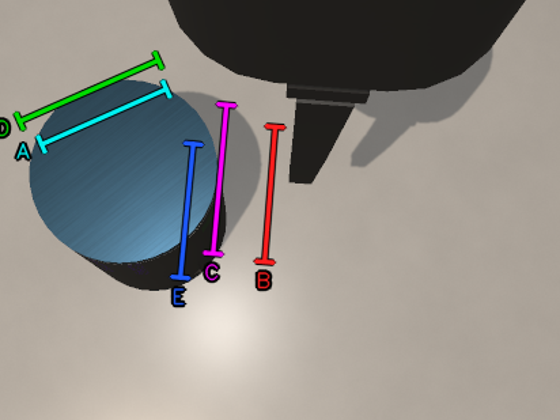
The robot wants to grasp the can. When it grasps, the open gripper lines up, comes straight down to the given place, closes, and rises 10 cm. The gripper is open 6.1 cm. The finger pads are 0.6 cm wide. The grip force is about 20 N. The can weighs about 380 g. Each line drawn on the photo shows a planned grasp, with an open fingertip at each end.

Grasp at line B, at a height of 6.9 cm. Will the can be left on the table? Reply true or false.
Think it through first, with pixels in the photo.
Open fingertips: (264, 261) and (275, 126)
Way in: clear.
Between the pads: nothing. They close 1.8 cm to the side of it.
Answer: true
